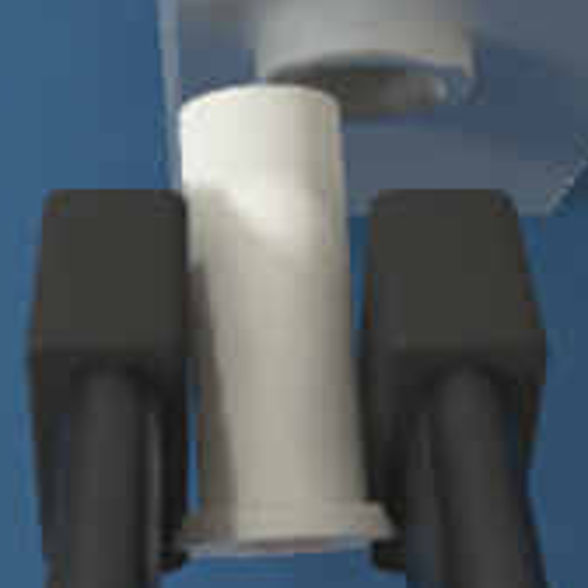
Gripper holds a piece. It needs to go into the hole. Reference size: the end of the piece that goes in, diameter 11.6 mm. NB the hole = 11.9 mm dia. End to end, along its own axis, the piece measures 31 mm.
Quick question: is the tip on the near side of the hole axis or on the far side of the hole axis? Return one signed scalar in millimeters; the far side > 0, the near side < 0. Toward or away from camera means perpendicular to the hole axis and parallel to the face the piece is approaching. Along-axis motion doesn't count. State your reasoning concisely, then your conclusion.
Tip at [258, 112], hole at [364, 92]
Gap along the axis ≈ 1.7 mm
Pushed straight in, it lands at [258, 89]
Its miss has a component of 5.5 px to the near side
Scale that way ≈ 4.53 px/mm
Offset = 5.5 / 4.53 = 1.2 mm
=> -1.2

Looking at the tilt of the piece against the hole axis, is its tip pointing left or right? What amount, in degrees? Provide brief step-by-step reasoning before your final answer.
Tip at [258, 112]
30 mm back along its center line: [284, 527]
If it were straight, that would be at [262, 528]
The difference has a component of 21.9 px right
At about 14.64 px/mm, that's 21.9 / 14.64 = 1.5 mm
Its back end leans asin(1.5 / 30) = 3° that way, so its tip points left
=> 3° left

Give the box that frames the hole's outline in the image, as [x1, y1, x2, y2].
[284, 65, 444, 118]

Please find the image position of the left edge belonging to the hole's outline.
[283, 94]

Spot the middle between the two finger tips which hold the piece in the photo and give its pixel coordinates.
[275, 305]

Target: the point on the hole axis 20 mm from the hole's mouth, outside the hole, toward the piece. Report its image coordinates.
[371, 360]

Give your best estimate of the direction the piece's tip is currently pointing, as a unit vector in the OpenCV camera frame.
[-0.05, -0.96, 0.27]

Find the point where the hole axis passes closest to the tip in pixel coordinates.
[364, 115]
